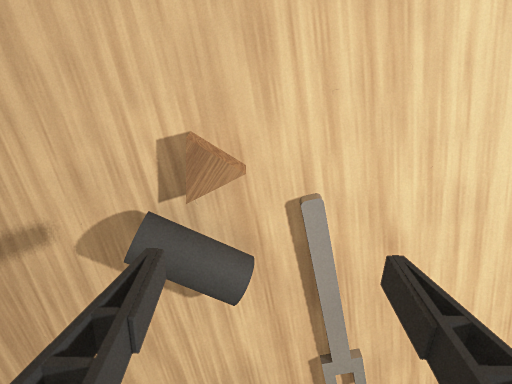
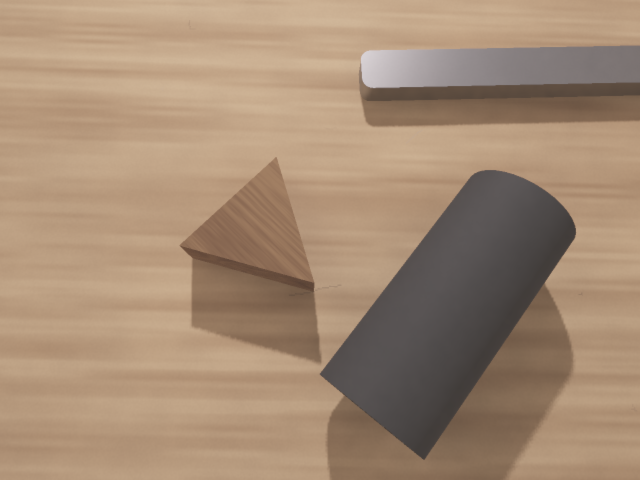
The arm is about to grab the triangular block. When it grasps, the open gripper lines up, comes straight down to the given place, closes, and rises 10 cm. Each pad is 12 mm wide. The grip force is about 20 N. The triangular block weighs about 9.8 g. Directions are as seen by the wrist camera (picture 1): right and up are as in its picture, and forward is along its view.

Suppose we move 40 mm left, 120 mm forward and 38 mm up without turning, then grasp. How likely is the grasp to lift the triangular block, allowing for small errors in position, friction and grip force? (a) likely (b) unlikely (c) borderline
a

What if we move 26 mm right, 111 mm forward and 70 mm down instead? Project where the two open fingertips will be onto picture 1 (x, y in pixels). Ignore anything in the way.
(250, 337) and (360, 340)

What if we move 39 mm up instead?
(165, 143) and (382, 151)

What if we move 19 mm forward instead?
(178, 253) and (365, 259)

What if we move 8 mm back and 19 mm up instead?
(158, 206) and (392, 213)

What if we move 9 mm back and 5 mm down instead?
(158, 287) and (393, 293)

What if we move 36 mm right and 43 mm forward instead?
(271, 243) and (428, 248)

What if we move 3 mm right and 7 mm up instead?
(175, 242) and (392, 248)
